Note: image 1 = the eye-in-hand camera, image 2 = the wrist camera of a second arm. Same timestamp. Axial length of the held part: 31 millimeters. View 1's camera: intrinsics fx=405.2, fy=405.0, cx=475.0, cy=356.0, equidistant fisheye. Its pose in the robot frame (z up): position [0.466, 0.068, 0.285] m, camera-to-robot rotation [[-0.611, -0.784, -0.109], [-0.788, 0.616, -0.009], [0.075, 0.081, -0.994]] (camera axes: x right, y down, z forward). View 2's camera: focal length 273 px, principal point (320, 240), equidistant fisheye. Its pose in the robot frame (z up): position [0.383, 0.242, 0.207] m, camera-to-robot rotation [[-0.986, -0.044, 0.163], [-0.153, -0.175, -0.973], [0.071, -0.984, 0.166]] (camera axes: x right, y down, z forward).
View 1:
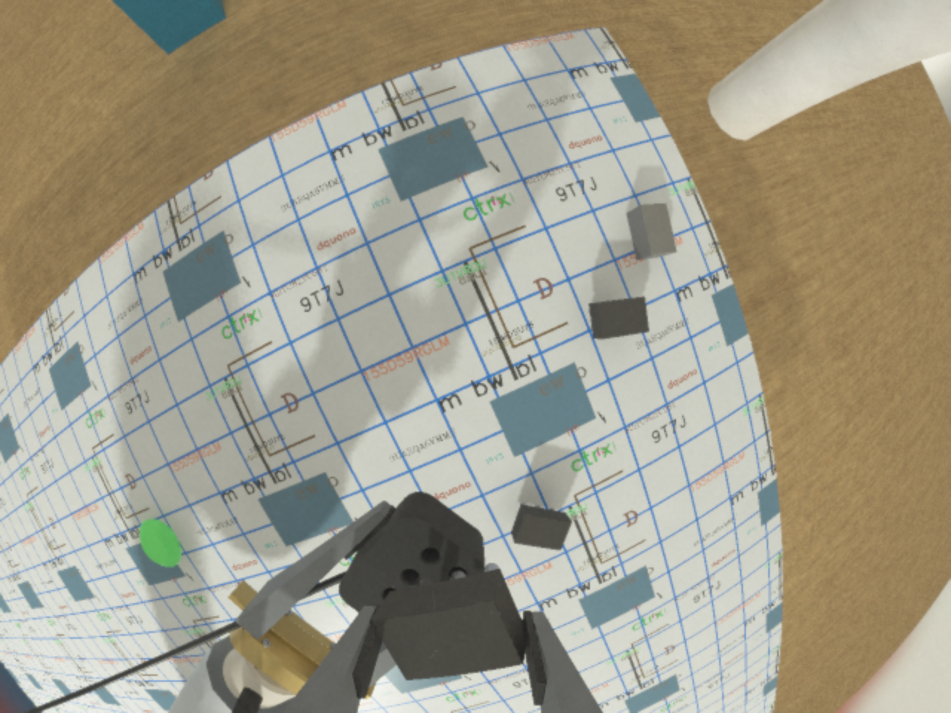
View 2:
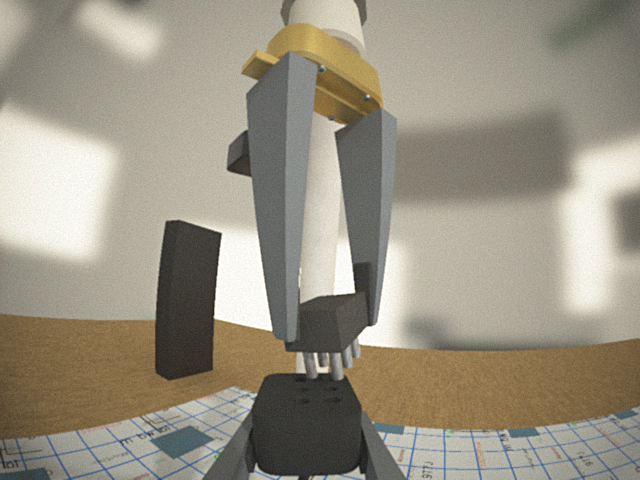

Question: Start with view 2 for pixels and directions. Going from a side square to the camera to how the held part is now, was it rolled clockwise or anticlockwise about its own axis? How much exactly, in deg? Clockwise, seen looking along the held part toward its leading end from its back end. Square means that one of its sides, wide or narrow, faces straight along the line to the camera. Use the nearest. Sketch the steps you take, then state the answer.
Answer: Across its leading end, its midline runs from (320, 365) to (351, 366)
Square to the camera, that would run from (319, 368) to (352, 363)
So it's rolled about 26° clockwise
Final answer: 26° clockwise
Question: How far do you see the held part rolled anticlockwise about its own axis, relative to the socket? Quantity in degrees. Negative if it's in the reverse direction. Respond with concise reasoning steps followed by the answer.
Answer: Across its leading end, its midline runs from (320, 365) to (351, 366)
Matched to the socket, that would run from (319, 368) to (351, 363)
So it's rolled about 29° clockwise
Final answer: -29
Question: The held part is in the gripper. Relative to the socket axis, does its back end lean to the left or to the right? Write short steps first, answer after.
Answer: Leading end at (335, 366)
30 mm back along its center line: (325, 303)
If it were straight, that would be at (335, 302)
The difference has a component of 9.4 px to the left
At about 2.25 px/mm, that's 9.4 / 2.25 = 4.2 mm
Its back end leans asin(4.2 / 30) = 8° that way, so its leading end points to the right
Final answer: Left
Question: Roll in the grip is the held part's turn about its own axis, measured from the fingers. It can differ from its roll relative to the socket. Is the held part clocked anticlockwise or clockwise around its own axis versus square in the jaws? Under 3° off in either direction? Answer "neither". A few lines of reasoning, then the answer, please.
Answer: Across its leading end, its midline runs from (320, 365) to (351, 366)
Square in the fingers, that would run from (324, 363) to (347, 368)
So it's rolled about 22° anticlockwise
Final answer: Anticlockwise
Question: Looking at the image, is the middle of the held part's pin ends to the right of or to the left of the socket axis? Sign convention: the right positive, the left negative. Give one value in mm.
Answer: 8.9
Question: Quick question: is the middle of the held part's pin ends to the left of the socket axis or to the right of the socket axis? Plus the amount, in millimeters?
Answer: 8.9 mm right
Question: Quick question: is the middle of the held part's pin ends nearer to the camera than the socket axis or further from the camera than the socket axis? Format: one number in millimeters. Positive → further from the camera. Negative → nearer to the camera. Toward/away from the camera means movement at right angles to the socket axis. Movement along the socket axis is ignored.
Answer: 12.4
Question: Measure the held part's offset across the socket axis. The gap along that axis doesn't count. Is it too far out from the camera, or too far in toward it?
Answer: Too far out from the camera, 12.4 mm.
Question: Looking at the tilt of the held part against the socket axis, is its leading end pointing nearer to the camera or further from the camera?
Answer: Further
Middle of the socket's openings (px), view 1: (423, 585)
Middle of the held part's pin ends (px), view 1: (465, 590)
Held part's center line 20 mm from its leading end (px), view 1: (453, 623)
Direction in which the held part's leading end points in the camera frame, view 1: [0.15, 0.01, 0.99]
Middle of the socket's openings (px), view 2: (315, 388)
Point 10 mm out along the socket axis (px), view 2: (315, 366)
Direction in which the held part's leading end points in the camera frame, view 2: [0.15, 0.99, -0.08]
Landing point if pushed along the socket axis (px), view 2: (335, 378)
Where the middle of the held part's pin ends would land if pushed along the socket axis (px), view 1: (465, 580)
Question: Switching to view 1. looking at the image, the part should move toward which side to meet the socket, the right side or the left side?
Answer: the left side
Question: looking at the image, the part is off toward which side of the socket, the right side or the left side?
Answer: the right side
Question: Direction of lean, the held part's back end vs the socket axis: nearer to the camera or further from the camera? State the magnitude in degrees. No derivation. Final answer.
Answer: 1° nearer
